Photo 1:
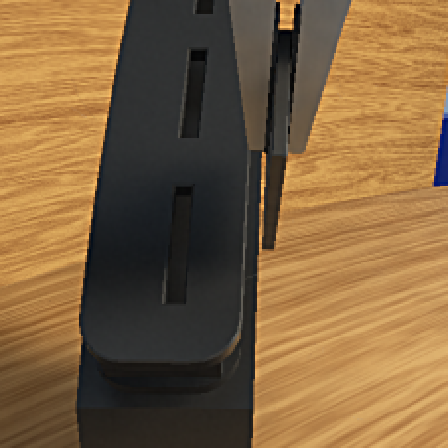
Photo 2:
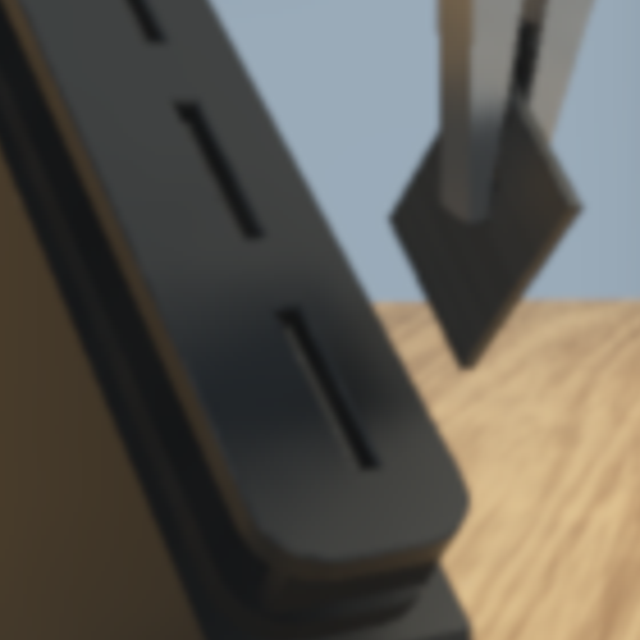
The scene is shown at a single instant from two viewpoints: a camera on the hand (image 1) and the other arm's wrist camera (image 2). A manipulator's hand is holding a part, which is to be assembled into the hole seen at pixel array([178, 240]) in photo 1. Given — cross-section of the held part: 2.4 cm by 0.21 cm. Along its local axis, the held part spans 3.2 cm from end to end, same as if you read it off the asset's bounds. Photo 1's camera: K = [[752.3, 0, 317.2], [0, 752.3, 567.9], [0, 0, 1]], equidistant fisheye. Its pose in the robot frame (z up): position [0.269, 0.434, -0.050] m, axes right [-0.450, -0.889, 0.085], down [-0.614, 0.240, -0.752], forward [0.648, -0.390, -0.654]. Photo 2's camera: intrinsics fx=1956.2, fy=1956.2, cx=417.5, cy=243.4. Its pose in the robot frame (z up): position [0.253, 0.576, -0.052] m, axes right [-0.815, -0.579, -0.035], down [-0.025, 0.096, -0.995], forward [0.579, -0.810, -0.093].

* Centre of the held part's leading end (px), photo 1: (270, 191)
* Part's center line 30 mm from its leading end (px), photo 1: (281, 95)
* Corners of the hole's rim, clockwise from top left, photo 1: (174, 184), (192, 185), (183, 302), (164, 302)
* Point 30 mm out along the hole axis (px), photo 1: (168, 142)
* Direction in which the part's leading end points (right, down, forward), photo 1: [-0.11, 0.01, 0.99]
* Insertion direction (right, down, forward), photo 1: [-0.11, 0.09, 0.99]
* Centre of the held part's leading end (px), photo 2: (428, 293)
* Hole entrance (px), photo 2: (326, 384)
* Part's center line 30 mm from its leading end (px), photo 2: (526, 137)
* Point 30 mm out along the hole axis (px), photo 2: (410, 213)
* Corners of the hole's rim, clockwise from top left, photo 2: (275, 308), (299, 305), (380, 465), (355, 469)
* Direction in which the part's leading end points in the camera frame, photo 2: [-0.37, 0.62, 0.69]
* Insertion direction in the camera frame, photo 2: [-0.34, 0.68, 0.65]
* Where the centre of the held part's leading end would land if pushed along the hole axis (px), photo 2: (413, 323)
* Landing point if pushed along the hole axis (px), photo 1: (268, 207)
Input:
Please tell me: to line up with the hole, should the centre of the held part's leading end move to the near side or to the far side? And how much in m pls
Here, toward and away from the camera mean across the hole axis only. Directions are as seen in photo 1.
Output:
Near side, 0.0071 m
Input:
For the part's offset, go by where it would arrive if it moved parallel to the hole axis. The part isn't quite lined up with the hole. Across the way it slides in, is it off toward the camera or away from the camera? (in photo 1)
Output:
away
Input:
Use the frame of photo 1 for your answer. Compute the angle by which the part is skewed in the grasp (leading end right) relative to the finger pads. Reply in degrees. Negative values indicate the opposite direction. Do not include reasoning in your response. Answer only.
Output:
0
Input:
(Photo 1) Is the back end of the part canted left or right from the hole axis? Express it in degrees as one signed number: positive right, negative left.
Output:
0
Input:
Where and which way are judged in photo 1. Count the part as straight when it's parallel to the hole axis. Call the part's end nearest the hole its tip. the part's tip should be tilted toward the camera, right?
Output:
yes
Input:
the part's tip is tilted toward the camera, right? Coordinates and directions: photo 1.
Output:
no
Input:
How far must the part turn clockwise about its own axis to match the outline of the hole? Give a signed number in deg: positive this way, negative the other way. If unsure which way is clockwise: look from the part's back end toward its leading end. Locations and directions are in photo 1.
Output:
0
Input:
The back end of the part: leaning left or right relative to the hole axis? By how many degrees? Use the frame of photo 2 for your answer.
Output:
Right, 3°
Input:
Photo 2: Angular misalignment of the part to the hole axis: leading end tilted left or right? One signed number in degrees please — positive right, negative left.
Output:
-3
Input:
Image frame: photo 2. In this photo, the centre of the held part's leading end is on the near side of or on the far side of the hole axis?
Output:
Far side
